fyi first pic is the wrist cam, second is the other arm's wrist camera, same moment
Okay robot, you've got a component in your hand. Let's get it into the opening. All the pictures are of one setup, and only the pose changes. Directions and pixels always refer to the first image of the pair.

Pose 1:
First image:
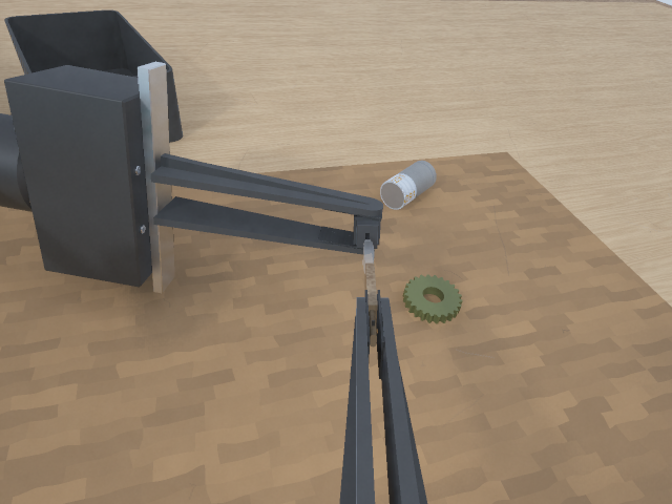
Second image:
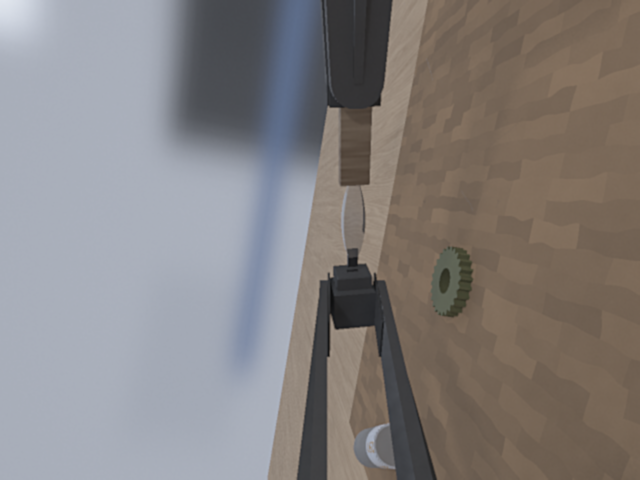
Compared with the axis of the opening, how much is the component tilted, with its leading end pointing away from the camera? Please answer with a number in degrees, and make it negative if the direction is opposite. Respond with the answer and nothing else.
0
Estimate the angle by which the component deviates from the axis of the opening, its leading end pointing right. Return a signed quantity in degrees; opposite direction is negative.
0
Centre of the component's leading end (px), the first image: (367, 239)
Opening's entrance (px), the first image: (367, 237)

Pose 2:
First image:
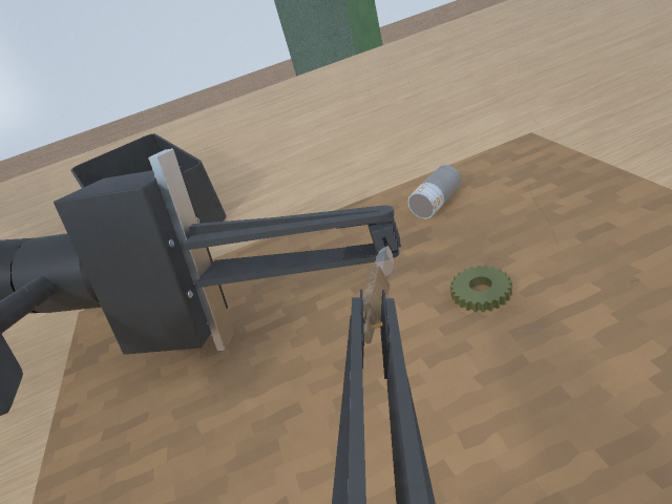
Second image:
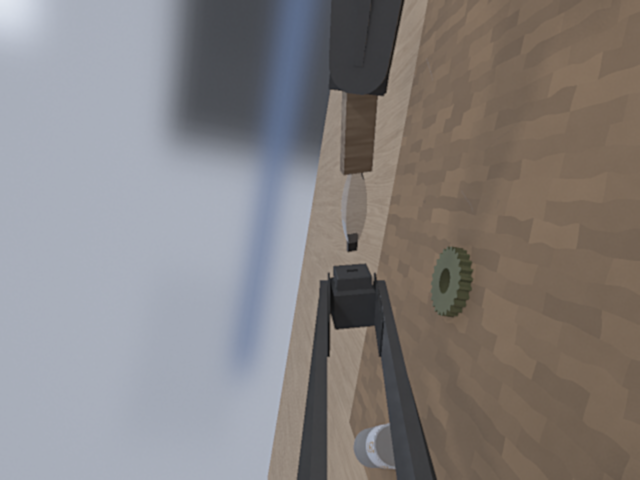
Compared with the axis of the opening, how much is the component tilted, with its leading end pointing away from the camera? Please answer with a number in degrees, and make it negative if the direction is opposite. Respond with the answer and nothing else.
-2
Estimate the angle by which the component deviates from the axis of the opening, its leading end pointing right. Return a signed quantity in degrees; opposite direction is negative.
+8
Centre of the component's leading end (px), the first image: (388, 246)
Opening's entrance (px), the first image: (385, 241)

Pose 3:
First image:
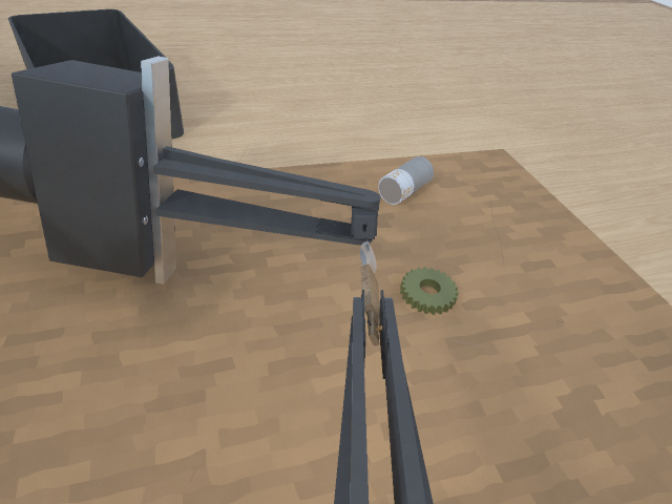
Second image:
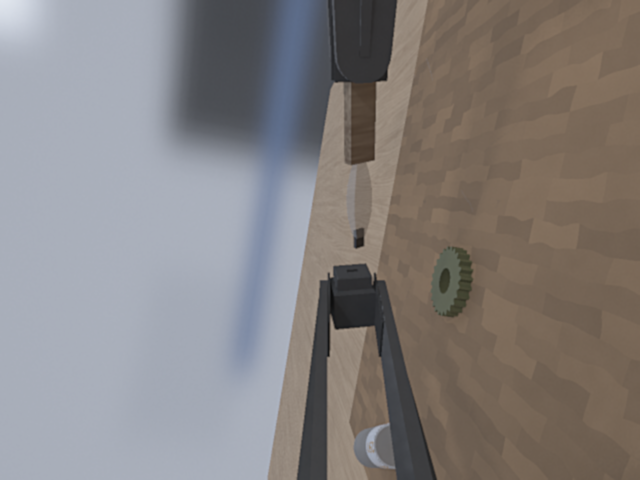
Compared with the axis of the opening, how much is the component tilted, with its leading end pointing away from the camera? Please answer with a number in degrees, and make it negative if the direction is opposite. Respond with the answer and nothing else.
+1
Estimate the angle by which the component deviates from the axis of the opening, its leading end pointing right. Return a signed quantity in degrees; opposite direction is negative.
0
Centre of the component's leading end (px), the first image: (366, 240)
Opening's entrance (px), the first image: (364, 227)
